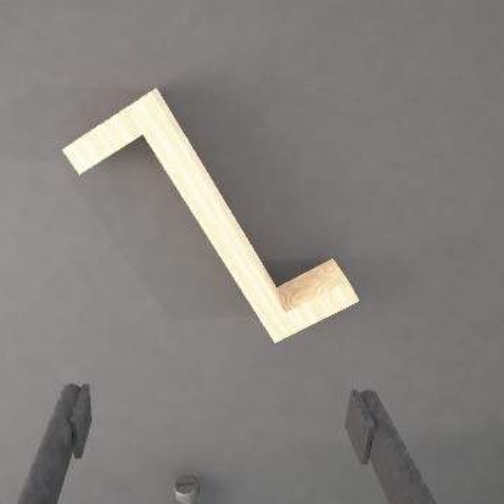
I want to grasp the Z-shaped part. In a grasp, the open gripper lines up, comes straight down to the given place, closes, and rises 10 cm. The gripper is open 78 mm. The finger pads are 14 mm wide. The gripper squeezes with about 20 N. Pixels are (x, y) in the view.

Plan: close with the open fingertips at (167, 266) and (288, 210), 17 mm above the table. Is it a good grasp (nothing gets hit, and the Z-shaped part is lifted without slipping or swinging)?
Yes
